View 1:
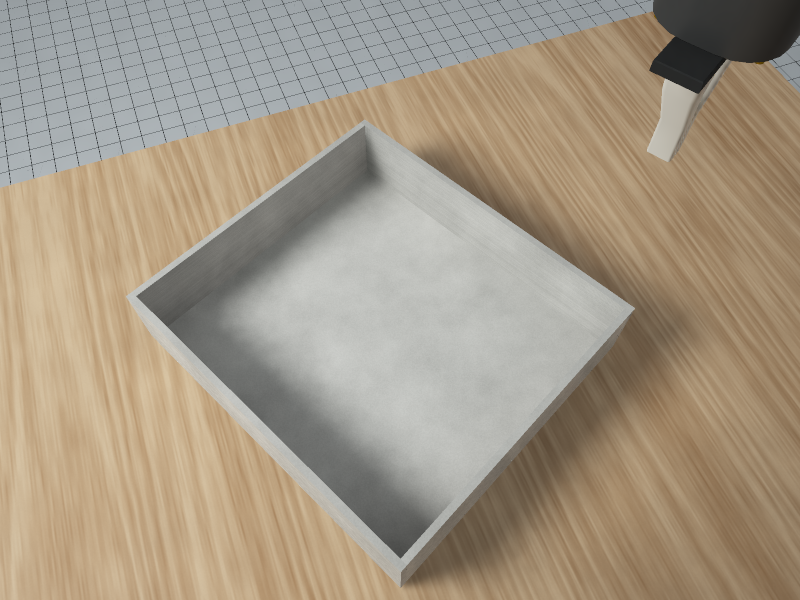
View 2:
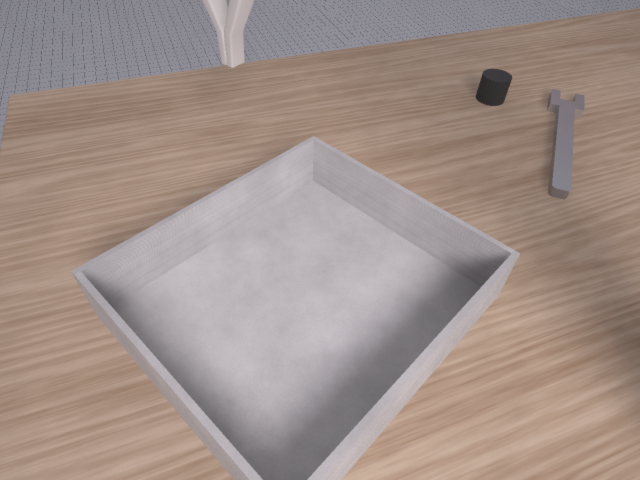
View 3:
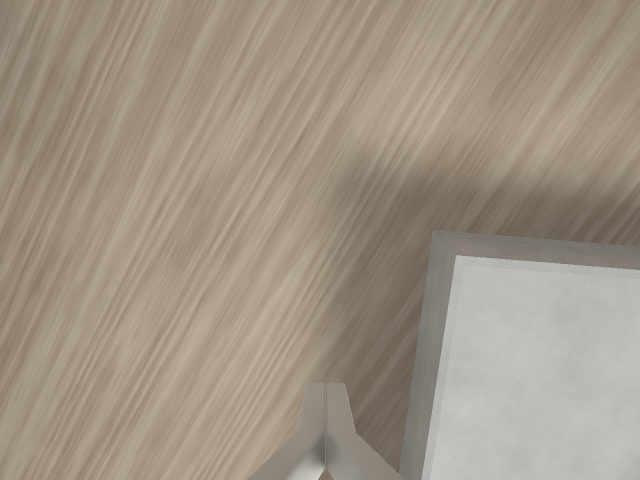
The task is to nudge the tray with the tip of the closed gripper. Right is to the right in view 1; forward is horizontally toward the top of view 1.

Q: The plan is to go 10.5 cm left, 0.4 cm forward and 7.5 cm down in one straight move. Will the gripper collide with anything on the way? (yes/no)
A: yes
